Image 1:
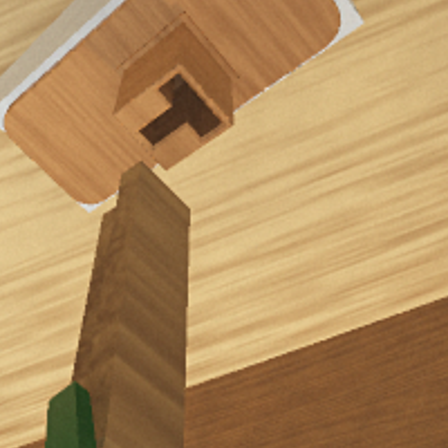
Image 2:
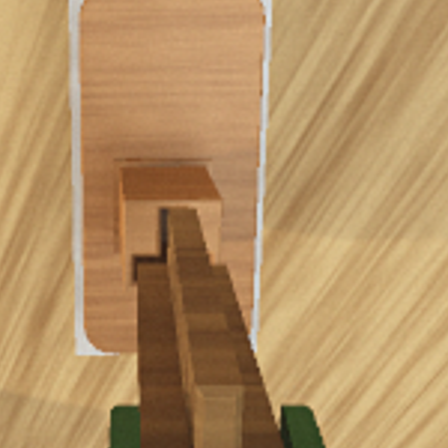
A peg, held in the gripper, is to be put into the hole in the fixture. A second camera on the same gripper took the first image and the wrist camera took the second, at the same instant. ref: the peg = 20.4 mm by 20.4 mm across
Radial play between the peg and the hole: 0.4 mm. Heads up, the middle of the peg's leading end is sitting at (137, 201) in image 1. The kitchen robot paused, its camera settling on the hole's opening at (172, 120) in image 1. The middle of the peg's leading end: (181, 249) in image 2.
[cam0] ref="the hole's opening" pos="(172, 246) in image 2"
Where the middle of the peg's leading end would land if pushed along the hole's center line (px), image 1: (146, 143)
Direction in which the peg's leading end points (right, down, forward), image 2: [0.01, -0.24, 0.97]
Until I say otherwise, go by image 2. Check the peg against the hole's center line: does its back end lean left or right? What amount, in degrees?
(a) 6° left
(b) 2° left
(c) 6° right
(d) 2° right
b
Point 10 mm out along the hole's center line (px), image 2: (176, 260)
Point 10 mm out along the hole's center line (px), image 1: (170, 136)
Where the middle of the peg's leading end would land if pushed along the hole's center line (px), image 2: (169, 206)
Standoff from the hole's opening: 32.7 mm
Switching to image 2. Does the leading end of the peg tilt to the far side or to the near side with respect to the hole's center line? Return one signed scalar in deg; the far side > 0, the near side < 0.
+2
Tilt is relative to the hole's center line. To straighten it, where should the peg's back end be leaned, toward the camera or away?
It should be leaned away from the camera.
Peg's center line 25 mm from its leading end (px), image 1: (129, 262)
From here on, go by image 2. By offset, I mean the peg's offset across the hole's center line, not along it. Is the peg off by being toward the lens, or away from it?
Toward the lens, 11.2 mm.
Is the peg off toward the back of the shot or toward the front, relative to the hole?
Toward the front
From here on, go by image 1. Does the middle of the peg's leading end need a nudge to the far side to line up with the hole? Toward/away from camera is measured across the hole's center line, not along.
No
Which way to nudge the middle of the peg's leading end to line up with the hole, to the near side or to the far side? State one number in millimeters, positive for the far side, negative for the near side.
-8.8
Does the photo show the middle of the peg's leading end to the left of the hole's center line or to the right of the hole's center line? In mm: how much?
7.1 mm left
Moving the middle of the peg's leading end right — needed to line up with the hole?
Yes
